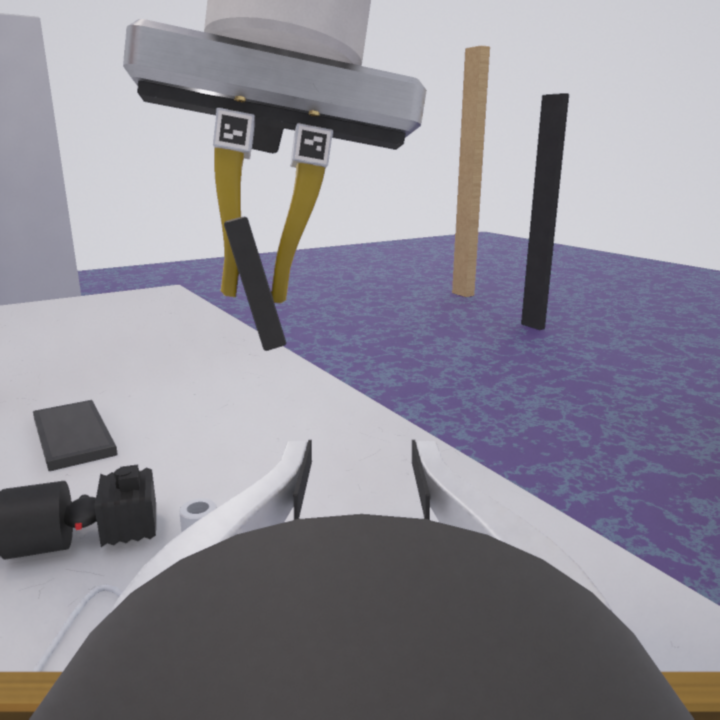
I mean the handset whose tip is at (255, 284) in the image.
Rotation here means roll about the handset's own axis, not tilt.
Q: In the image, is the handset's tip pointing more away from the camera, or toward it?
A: Toward

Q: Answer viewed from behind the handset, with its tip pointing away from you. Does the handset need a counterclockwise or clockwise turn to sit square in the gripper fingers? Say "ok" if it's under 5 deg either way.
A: Counterclockwise

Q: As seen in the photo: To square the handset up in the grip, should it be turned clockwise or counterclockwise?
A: Clockwise

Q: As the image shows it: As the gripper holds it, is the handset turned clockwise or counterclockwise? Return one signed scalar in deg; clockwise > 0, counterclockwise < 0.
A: -24
